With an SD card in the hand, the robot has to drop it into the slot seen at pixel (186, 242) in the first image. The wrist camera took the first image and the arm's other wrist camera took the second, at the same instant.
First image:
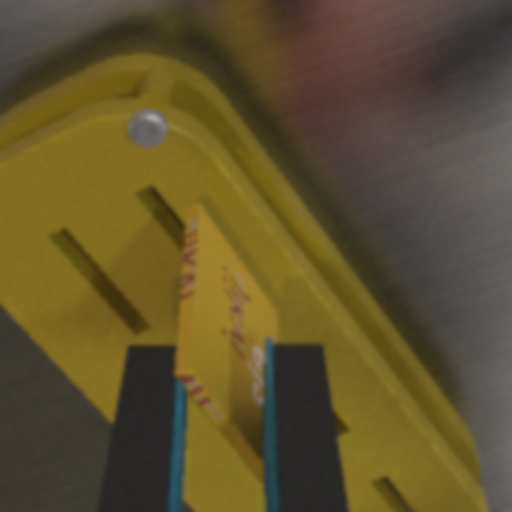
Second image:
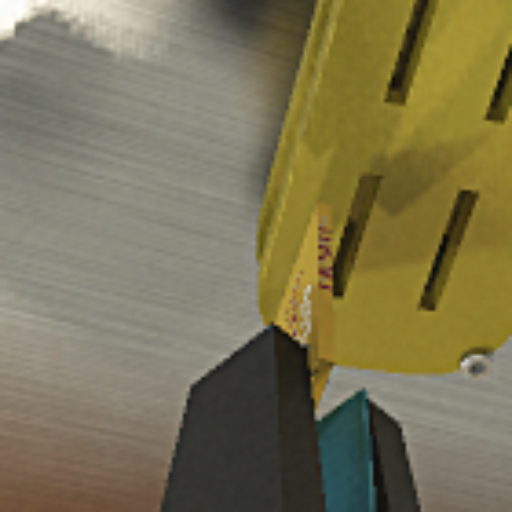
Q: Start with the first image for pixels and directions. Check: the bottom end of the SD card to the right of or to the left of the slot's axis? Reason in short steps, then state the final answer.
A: Leading end at (233, 260), slot at (186, 242)
Gap along the axis ≈ 8.9 mm
Pushed straight in, it lands at (235, 221)
Its miss has a component of 46.4 px to the right
Scale that way ≈ 6.18 px/mm
Offset = 46.4 / 6.18 = 7.5 mm
So: right
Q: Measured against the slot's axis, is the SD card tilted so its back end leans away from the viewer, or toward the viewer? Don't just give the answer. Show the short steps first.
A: If it were straight, the SD card would be seen about 43° from end-on
It's seen about 40° from end-on
Its back end leans 43 - 40 = 3° toward the viewer, so its leading end points away from the viewer
So: toward
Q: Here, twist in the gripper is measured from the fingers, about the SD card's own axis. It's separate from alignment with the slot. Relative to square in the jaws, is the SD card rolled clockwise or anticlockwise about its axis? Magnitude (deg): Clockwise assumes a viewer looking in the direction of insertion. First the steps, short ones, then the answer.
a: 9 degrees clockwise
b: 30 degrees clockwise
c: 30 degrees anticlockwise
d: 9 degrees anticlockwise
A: Across its leading end, its midline runs from (227, 263) to (238, 257)
Square in the fingers, that would run from (226, 260) to (239, 260)
So it's rolled about 30° anticlockwise
So: c
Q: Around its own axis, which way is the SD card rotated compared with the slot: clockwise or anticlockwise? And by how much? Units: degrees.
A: clockwise, 2 degrees
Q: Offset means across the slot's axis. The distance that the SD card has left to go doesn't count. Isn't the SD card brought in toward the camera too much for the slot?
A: Yes
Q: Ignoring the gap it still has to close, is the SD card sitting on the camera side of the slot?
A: Yes
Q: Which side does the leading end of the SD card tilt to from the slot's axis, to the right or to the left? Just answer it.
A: left
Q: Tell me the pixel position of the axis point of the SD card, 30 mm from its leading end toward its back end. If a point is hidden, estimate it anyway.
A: (232, 422)
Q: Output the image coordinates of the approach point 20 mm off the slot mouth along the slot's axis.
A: (174, 339)
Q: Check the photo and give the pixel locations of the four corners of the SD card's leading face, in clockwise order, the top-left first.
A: (187, 207), (199, 202), (276, 310), (264, 316)
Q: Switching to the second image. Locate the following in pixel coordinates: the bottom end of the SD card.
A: (302, 263)
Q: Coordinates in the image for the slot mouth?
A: (351, 237)
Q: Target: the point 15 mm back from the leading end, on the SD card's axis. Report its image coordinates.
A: (301, 333)
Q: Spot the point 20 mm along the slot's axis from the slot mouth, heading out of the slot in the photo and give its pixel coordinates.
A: (366, 322)
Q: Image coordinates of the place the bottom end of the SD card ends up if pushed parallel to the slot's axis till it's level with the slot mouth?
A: (298, 228)
